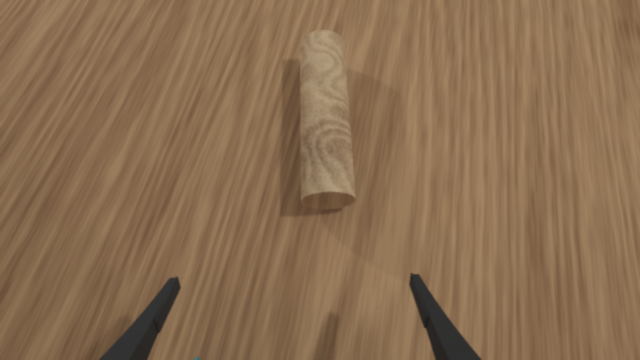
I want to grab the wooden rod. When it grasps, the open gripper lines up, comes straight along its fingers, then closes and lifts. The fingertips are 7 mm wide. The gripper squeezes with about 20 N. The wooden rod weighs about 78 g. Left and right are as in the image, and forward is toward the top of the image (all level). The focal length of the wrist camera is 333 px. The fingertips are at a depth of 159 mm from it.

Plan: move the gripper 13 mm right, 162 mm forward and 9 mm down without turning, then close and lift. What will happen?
The fingers miss it, and close on air.

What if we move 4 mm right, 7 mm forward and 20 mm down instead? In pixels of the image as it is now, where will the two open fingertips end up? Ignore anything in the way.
[202, 272] and [406, 269]
